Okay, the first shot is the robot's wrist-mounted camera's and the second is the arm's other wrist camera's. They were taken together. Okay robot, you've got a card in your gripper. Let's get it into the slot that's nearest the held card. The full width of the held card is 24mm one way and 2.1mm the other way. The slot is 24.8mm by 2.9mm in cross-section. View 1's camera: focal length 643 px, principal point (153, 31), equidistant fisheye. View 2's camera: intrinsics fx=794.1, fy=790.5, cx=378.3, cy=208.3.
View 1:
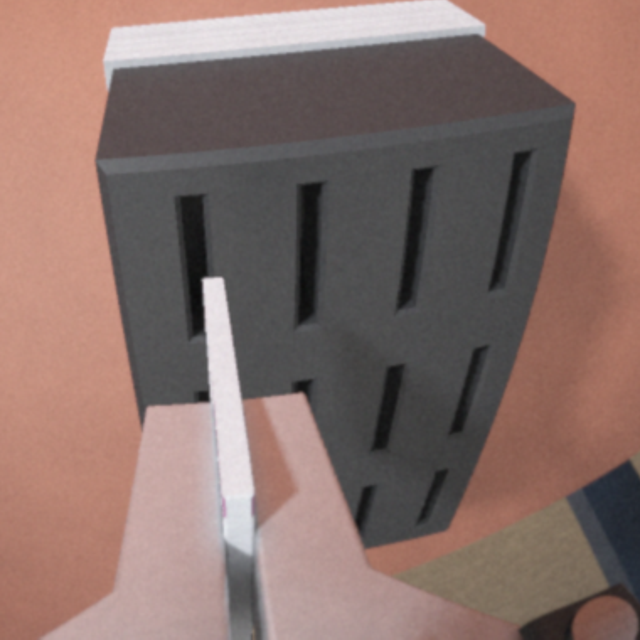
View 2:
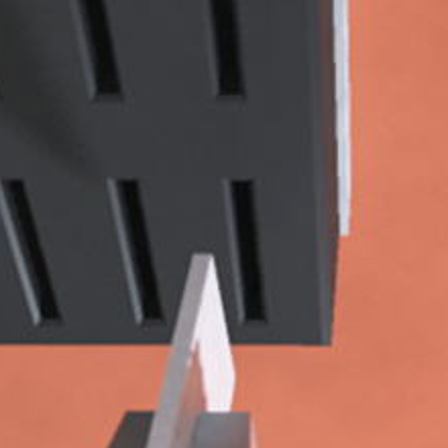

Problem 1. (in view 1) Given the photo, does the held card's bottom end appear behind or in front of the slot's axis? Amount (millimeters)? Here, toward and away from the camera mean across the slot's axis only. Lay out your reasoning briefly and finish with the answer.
View 1: leading end at (217, 363), slot at (197, 275)
View 2: leading end at (216, 319), slot at (246, 256)
Let g be the gap along the axis, d the offset away from view 1's camera, and s the offset to the right in view 1
s ≈ 1.5 mm
In view 1 it looks 10.9 mm out along the axis: 0.63 g + 0.78 d - 0.01 s = 10.9
In view 2 it looks 8.5 mm out along the axis: 0.6 g - 0.77 d + 0.22 s = 8.5
Solving: g = 15.5 mm, d = 1.5 mm
Answer: 1.5 mm behind
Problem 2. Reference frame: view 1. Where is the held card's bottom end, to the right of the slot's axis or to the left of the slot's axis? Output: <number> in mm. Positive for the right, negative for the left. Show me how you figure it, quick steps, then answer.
Leading end at (217, 363), slot at (197, 275)
Gap along the axis ≈ 15.5 mm
Pushed straight in, it lands at (209, 282)
Its miss has a component of 11.3 px to the right
Scale that way ≈ 7.39 px/mm
Offset = 11.3 / 7.39 = 1.5 mm
Answer: 1.5
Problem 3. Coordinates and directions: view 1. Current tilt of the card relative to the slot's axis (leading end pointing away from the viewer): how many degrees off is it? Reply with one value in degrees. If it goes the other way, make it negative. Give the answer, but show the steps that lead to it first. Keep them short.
If it were straight, the card would be seen about 47° from end-on
It's seen about 37° from end-on
Its rear end leans 47 - 37 = 10° toward the viewer, so its leading end points away from the viewer
Answer: 10
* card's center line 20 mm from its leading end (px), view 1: (230, 485)
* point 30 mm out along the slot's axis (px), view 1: (210, 455)
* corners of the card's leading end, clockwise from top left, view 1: (203, 278), (222, 276), (229, 434), (213, 435)
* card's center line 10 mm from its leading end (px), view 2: (203, 386)
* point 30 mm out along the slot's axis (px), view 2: (209, 415)
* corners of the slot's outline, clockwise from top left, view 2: (227, 182), (249, 182), (263, 322), (243, 322)
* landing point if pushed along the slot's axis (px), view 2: (234, 248)
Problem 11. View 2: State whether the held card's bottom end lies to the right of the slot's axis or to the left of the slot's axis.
left
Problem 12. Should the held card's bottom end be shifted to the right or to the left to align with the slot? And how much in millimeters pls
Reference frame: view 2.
1.9 mm right
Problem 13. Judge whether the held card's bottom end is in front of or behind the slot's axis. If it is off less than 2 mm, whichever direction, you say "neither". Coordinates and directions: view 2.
neither
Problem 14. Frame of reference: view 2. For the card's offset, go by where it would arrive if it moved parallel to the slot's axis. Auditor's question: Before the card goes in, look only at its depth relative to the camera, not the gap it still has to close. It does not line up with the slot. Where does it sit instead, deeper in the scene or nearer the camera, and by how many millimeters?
Nearer the camera, 1.0 mm
